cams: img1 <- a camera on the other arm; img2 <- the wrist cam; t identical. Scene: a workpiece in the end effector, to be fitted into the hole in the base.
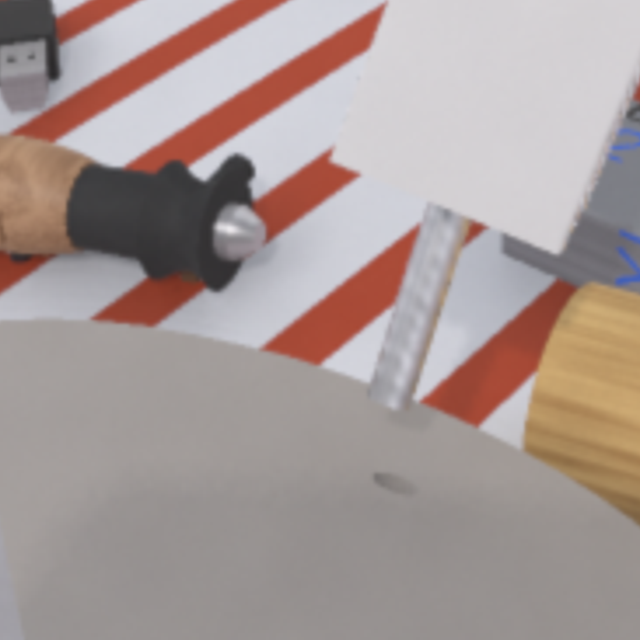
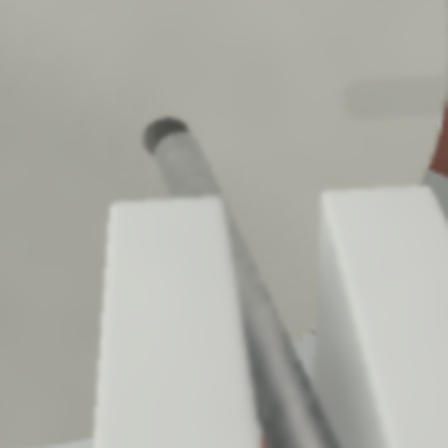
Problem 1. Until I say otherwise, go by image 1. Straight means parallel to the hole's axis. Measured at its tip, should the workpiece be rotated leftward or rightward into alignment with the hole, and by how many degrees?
Leftward, 3°
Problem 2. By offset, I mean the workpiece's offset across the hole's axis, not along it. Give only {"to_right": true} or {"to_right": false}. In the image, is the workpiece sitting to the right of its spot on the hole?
{"to_right": false}
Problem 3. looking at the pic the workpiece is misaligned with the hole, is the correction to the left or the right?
to the right
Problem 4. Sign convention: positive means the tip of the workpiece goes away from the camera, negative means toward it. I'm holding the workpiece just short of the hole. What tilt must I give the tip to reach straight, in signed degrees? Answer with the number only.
6
